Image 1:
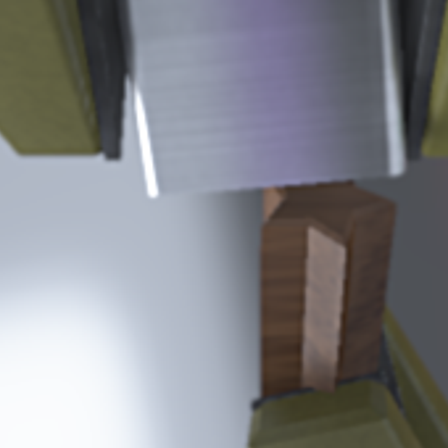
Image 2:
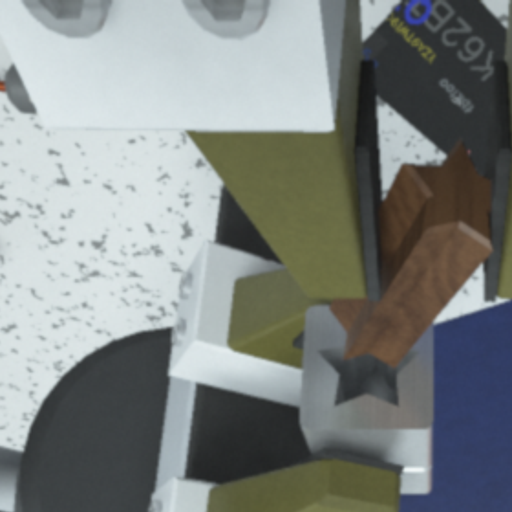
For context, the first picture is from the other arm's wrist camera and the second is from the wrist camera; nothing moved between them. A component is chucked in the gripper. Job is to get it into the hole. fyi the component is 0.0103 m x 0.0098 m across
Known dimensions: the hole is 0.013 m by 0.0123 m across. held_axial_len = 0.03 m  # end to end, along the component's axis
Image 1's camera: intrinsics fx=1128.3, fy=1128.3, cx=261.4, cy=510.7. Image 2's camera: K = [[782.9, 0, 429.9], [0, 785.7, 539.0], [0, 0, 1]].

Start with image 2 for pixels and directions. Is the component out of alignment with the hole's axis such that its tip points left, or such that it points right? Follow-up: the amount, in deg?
left, 18°
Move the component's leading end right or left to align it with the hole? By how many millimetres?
left, 1 mm
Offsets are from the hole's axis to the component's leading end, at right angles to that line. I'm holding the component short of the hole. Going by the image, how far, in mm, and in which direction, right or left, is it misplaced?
1 mm, right
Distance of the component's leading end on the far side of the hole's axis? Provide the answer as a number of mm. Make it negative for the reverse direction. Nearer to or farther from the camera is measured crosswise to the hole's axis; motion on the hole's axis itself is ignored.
3
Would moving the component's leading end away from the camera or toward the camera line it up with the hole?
toward
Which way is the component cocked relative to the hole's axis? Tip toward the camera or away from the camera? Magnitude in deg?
away, 11°
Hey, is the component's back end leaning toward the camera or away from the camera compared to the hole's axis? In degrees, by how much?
toward, 11°
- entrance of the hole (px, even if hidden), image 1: (280, 148)
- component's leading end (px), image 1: (322, 196)
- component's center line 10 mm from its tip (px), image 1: (317, 299)
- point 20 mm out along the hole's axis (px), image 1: (304, 397)
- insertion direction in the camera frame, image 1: [-0.11, -0.82, -0.56]
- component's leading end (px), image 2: (369, 330)
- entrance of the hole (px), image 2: (367, 366)
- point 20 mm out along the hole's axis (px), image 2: (353, 268)
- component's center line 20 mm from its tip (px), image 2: (422, 251)
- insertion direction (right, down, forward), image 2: [0.00, 0.28, 0.96]
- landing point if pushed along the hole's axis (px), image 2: (371, 346)
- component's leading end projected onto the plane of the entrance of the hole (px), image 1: (318, 143)
